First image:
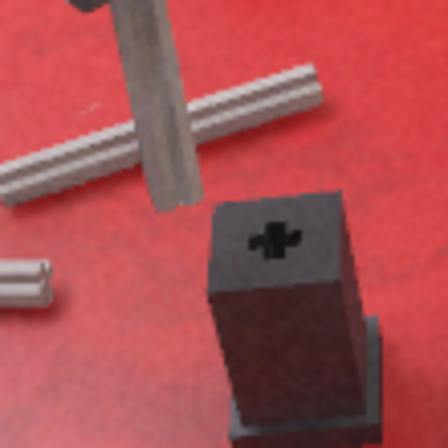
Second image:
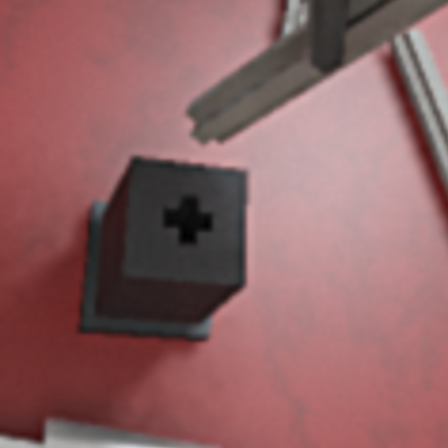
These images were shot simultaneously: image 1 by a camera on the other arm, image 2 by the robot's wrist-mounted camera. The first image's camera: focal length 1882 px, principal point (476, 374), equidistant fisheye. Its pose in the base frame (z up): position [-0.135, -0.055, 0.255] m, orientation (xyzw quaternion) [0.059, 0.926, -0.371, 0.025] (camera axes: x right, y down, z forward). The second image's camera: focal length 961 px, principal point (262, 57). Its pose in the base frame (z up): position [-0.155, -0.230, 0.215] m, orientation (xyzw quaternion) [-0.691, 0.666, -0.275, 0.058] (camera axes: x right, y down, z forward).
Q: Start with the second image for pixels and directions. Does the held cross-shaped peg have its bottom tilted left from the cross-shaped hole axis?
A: Yes
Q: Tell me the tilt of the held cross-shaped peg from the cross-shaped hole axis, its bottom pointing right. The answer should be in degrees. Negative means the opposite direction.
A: -18
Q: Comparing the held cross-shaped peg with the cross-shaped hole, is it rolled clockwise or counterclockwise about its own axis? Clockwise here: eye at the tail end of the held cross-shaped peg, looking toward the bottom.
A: Clockwise
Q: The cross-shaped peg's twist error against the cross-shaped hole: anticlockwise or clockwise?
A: The twist error is clockwise.
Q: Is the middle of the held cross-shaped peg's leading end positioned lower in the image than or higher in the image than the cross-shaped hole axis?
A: Higher
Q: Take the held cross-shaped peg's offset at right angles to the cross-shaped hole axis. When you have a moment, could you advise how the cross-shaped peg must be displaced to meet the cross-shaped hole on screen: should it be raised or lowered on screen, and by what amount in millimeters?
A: Lowered, 12.9 mm
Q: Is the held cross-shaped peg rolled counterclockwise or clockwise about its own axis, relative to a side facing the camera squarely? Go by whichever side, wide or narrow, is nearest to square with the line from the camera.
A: Counterclockwise
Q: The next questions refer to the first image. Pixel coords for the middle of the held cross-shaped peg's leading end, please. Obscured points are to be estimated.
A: (178, 200)
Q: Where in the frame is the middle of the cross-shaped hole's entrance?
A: (274, 240)
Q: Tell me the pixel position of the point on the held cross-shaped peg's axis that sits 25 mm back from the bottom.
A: (144, 40)
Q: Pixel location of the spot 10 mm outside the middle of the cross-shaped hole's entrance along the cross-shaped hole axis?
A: (263, 190)
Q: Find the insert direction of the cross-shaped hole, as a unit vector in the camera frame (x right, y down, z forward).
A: [0.09, 0.68, 0.72]
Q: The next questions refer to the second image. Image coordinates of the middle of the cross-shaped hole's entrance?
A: (188, 219)
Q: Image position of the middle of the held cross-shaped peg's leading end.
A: (205, 123)
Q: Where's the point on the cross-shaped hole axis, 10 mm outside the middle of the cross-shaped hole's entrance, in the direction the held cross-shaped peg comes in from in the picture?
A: (204, 200)
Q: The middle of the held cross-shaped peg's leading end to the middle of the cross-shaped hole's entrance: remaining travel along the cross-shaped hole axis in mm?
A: 10.0 mm
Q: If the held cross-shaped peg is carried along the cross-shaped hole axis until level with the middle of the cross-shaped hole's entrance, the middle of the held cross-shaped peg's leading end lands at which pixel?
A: (190, 146)
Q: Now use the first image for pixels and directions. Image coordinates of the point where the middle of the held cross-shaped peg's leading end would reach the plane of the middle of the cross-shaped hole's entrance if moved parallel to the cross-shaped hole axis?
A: (191, 250)
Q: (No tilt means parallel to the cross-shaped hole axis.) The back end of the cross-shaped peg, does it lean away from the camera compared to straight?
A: Yes
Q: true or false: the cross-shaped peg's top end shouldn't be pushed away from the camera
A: true
